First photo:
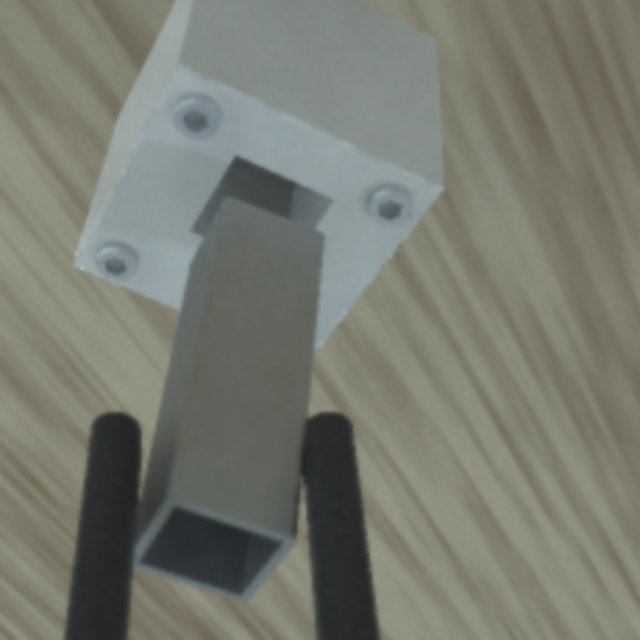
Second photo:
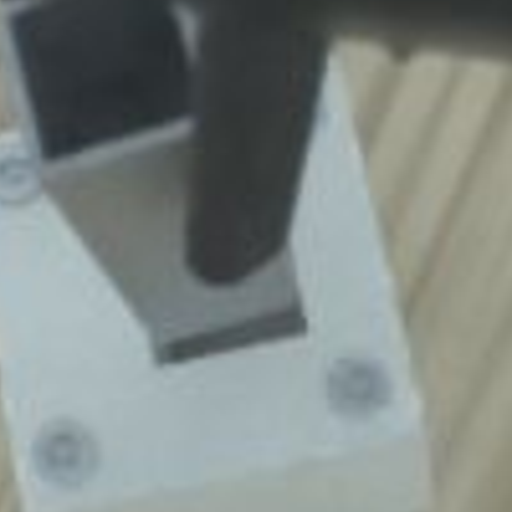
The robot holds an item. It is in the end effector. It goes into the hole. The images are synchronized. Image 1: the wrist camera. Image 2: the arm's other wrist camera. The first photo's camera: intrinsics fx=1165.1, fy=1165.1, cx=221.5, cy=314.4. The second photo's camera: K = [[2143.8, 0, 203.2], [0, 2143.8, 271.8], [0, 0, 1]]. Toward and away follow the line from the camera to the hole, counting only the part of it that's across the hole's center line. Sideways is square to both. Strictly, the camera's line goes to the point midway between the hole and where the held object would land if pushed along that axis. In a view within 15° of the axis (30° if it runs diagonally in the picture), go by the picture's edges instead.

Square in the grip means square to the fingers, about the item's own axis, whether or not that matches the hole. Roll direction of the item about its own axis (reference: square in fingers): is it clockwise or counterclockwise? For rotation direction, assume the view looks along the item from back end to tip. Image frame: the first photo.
Clockwise

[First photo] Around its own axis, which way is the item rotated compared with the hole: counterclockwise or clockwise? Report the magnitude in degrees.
4° counterclockwise

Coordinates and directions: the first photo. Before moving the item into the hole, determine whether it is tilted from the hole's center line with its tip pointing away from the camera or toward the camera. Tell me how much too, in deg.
2° toward

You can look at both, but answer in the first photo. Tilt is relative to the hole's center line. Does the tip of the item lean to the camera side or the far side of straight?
It leans to the camera side, by 2°.

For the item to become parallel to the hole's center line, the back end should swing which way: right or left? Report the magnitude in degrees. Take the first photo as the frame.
1° right
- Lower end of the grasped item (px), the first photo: [256, 251]
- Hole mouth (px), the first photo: [260, 215]
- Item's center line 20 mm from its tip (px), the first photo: [239, 356]
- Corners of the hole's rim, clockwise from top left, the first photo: [235, 154], [335, 199], [284, 272], [189, 231]
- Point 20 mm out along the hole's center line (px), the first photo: [248, 309]
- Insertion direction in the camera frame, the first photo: [0.11, -0.68, 0.73]
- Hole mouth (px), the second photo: [216, 277]
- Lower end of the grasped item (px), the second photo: [207, 253]
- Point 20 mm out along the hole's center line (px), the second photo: [192, 215]
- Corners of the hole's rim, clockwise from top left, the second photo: [126, 222], [276, 188], [309, 333], [155, 368]
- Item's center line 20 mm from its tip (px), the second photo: [172, 188]
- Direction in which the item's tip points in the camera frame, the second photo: [0.16, 0.28, 0.95]
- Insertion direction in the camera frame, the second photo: [0.12, 0.29, 0.95]
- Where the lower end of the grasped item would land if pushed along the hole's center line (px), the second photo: [216, 277]
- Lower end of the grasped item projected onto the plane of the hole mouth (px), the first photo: [260, 215]
